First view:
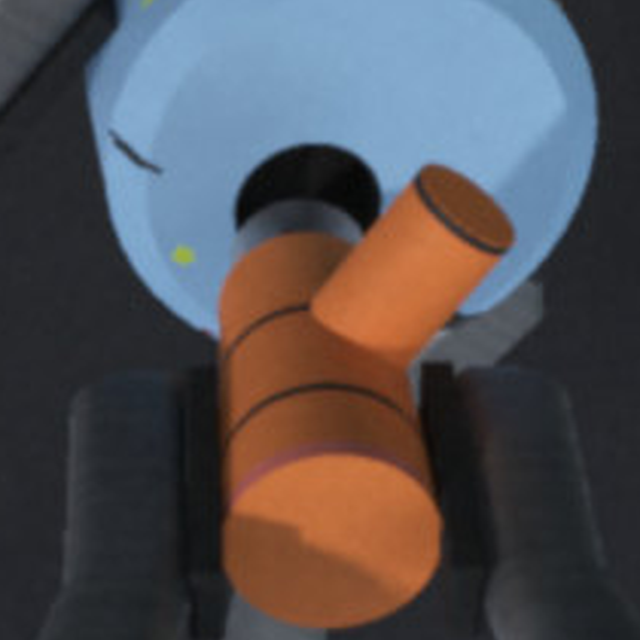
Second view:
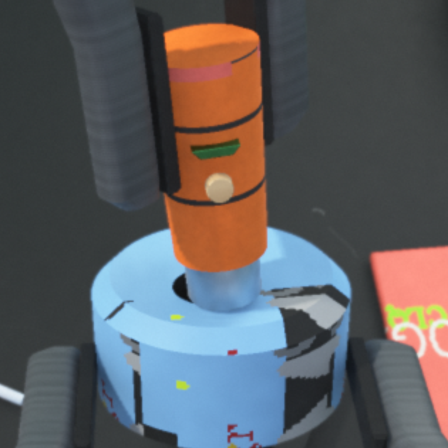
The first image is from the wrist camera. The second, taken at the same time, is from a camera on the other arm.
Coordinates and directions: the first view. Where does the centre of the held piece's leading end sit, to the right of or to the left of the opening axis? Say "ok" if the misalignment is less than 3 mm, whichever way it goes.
ok

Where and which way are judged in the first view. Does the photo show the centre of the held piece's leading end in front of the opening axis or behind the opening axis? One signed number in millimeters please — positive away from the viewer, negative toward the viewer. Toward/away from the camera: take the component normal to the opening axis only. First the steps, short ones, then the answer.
The first view: tip at (298, 254), opening at (308, 208)
The second view: tip at (225, 292), opening at (212, 285)
Let g be the gap along the axis, d the offset away from the first view's camera, and s the offset to the right in the first view
s ≈ -1.5 mm
In the first view it looks 2.7 mm out along the axis: 0.55 g + 0.84 d + 0.01 s = 2.7
In the second view it looks -0.7 mm out along the axis: 0.88 g - 0.26 d + 0.4 s = -0.7
Solving: g = 0.7 mm, d = 2.8 mm
Answer: +2.8

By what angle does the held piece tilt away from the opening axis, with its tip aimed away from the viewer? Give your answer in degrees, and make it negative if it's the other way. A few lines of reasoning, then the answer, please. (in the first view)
Tip at (298, 254)
30 mm back along its center line: (331, 539)
If it were straight, that would be at (386, 544)
The difference has a component of 18.4 px toward the viewer
At about 13.51 px/mm, that's 18.4 / 13.51 = 1.4 mm
Its rear end leans asin(1.4 / 30) = 3° that way, so its tip points away from the viewer
Answer: +3

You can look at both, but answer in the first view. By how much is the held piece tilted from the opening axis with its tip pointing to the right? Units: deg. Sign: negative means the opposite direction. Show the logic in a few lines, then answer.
Tip at (298, 254)
30 mm back along its center line: (331, 539)
If it were straight, that would be at (386, 544)
The difference has a component of 51.2 px to the left
At about 17.9 px/mm, that's 51.2 / 17.9 = 2.9 mm
Its rear end leans asin(2.9 / 30) = 6° that way, so its tip points to the right
Answer: +6
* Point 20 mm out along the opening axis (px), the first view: (365, 387)
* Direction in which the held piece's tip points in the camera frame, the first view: [-0.05, -0.60, 0.80]
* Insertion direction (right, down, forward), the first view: [-0.15, -0.61, 0.78]
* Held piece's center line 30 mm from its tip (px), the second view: (200, 49)
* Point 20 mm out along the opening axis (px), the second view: (211, 129)
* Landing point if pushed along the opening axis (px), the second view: (225, 296)
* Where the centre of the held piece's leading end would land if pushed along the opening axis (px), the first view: (296, 249)
